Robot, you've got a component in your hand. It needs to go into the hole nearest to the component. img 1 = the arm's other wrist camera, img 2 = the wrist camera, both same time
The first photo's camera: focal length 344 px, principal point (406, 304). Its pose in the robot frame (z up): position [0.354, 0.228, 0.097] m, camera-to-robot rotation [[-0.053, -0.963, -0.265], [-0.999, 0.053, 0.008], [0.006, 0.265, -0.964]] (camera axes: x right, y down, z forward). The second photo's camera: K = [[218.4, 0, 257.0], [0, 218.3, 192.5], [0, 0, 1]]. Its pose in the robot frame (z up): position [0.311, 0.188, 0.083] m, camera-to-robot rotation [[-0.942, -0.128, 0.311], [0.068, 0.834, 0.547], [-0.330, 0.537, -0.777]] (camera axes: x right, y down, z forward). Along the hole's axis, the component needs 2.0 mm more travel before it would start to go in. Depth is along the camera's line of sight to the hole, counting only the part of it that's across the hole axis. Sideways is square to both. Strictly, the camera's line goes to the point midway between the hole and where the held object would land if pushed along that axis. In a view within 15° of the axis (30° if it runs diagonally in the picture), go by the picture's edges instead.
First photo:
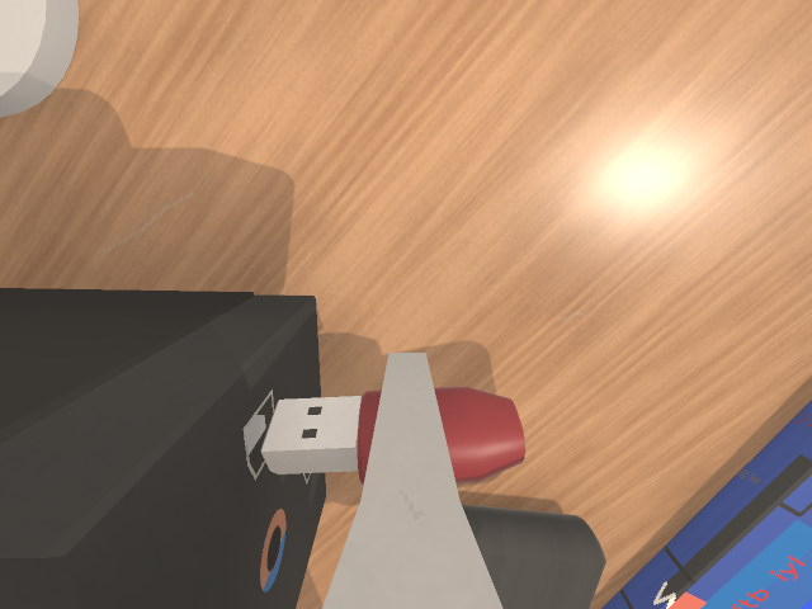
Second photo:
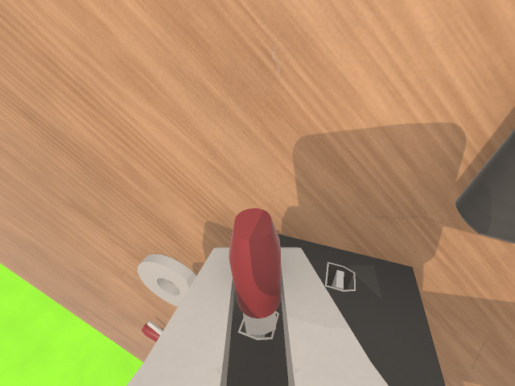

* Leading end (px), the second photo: (261, 318)
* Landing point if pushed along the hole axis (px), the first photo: (261, 440)
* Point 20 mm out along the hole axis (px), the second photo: (260, 274)
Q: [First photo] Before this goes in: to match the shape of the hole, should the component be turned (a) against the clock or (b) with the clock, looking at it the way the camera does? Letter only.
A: b
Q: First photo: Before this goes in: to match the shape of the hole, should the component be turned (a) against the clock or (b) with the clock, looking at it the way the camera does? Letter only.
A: b
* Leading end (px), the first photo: (275, 440)
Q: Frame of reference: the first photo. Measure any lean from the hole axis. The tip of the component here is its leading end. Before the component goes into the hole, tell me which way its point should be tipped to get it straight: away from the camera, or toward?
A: Toward
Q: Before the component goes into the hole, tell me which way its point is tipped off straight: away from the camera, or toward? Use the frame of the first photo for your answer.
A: Away
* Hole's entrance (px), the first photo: (262, 435)
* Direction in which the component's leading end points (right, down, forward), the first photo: [-1.00, 0.05, 0.00]
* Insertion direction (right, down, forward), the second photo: [0.00, 0.82, 0.57]
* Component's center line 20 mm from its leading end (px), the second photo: (256, 269)
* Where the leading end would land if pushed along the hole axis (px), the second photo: (261, 322)
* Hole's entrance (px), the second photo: (260, 320)
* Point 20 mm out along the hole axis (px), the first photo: (406, 437)
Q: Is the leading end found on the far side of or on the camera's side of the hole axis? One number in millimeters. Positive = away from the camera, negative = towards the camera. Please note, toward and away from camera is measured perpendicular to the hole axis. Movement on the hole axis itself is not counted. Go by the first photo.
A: 0.0
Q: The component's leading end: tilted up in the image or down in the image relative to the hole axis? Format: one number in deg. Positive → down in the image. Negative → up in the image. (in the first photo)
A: 3
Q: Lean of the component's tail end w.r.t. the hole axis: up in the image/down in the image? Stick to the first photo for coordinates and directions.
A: Up
